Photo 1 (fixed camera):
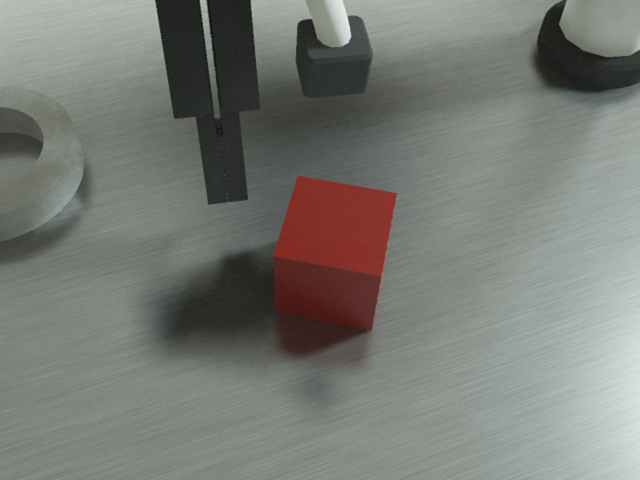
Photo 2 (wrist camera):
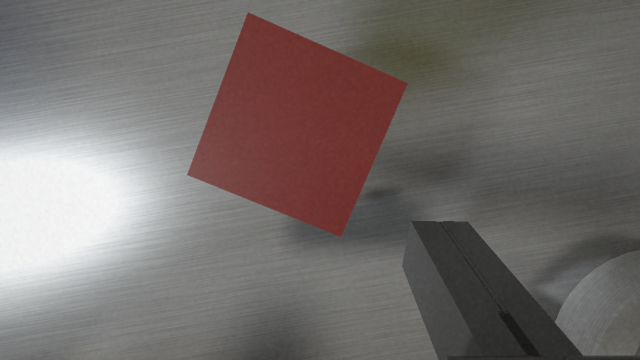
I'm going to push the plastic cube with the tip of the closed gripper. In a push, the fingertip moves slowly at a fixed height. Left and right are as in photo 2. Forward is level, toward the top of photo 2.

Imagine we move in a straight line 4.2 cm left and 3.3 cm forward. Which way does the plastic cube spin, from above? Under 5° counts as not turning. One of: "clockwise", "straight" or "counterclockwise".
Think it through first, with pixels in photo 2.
The push goes from (433, 244) to (334, 164).
In photo 2, it goes mostly left.
The center of mass is at (300, 134).
The push's line passes through the center of mass.
Pushing left, through the center of mass, slides it with almost no turn.
Answer: straight
